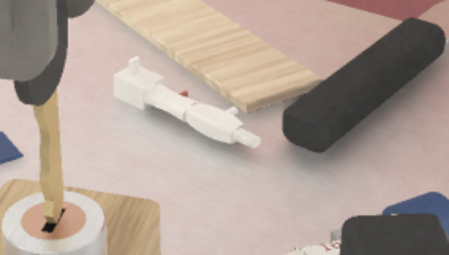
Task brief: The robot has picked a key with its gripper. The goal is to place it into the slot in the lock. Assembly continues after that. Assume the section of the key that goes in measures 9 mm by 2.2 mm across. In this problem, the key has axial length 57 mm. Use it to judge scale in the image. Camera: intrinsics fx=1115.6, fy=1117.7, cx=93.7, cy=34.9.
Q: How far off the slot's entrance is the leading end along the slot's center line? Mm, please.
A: 0.1 mm

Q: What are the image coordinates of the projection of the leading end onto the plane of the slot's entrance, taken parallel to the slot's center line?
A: (53, 219)

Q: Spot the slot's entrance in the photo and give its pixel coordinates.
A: (53, 219)

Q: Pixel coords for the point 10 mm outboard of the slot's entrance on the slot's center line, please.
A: (51, 183)

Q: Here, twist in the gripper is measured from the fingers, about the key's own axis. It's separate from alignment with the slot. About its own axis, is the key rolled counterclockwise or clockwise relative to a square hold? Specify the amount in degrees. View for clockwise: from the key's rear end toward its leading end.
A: 0°

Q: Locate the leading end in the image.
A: (53, 219)

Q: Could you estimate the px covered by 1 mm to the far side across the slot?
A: 2.6

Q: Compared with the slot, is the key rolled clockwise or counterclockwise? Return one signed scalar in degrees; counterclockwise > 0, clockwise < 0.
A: 0

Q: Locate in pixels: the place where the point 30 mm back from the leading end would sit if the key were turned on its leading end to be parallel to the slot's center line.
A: (45, 105)

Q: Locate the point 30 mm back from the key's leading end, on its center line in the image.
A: (45, 105)
